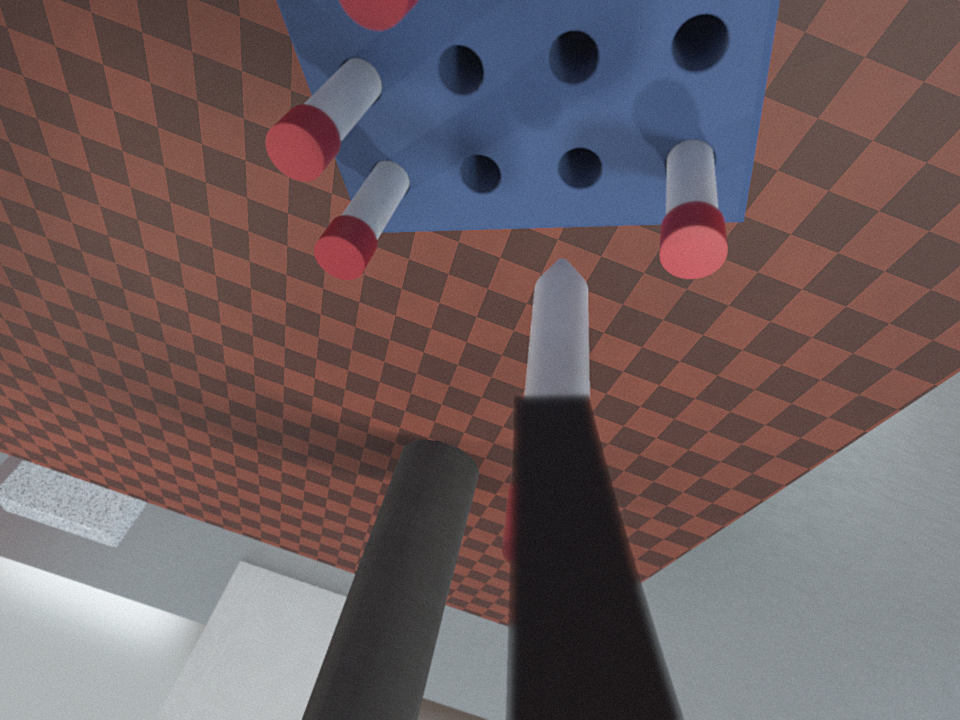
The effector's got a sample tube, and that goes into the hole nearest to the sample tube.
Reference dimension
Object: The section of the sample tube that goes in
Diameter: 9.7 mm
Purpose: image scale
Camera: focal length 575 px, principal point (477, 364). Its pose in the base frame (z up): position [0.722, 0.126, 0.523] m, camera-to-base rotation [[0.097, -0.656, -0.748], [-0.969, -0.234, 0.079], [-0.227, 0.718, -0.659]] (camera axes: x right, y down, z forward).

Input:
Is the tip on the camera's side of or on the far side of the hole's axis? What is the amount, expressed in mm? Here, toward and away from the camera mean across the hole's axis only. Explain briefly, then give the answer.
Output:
Tip at (562, 263), hole at (579, 169)
Gap along the axis ≈ 34.9 mm
Pushed straight in, it lands at (581, 173)
Its miss has a component of 4.1 px away from the camera
Scale that way ≈ 4.01 px/mm
Offset = 4.1 / 4.01 = 1.0 mm
So: 1.0 mm to the far side
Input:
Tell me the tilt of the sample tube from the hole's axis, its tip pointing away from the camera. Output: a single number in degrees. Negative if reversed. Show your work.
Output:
Tip at (562, 263)
30 mm back along its center line: (557, 372)
If it were straight, that would be at (537, 376)
The difference has a component of 7.0 px towards the camera
At about 4.22 px/mm, that's 7.0 / 4.22 = 1.7 mm
Its rear end leans asin(1.7 / 30) = 3° that way, so its tip points away from the camera
So: 3
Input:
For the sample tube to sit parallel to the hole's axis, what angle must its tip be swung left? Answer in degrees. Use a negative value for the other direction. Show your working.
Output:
Tip at (562, 263)
30 mm back along its center line: (557, 372)
If it were straight, that would be at (537, 376)
The difference has a component of 18.7 px right
At about 6.36 px/mm, that's 18.7 / 6.36 = 2.9 mm
Its rear end leans asin(2.9 / 30) = 6° that way, so its tip points left
So: -6
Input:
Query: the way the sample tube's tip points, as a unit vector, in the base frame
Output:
[-0.06, 0.10, -0.99]
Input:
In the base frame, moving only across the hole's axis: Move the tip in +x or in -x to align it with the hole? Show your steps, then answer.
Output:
Move right ≈ -0.6 mm, along [0.03, -1.00, 0.00]
Move away from the camera ≈ -1.0 mm, along [-1.00, -0.03, 0.00]
x: -0.6 × 0.03 + -1.0 × -1.0 = 1.0 mm
So: +x
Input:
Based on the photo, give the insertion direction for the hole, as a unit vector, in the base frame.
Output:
[0.00, 0.00, -1.00]
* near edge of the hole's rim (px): (584, 148)
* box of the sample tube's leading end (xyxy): [555, 258, 568, 268]
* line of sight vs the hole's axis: 28 degrees
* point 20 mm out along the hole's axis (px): (569, 216)
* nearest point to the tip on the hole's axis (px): (559, 258)
